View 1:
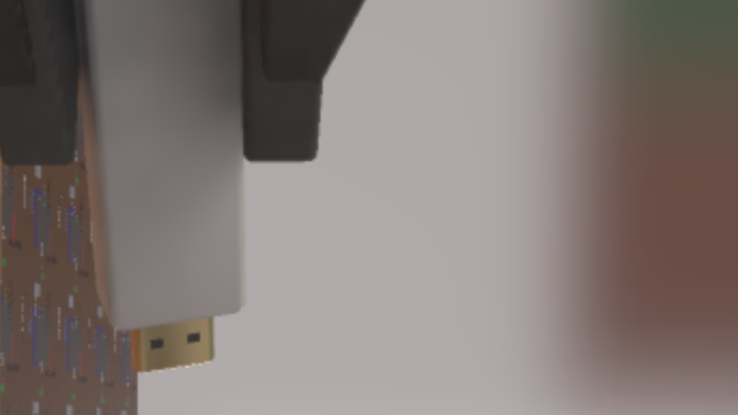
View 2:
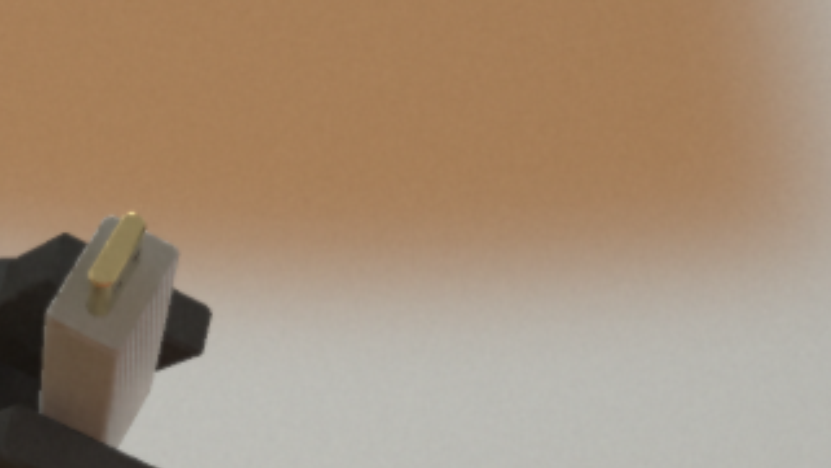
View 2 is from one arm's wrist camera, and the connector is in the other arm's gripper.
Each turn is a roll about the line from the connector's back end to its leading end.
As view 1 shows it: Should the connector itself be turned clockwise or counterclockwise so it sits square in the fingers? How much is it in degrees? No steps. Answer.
clockwise, 15°
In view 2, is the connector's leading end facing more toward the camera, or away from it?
toward
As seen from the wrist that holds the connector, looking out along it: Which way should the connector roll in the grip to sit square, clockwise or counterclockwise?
clockwise
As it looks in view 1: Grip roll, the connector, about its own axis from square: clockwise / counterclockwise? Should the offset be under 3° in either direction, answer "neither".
counterclockwise
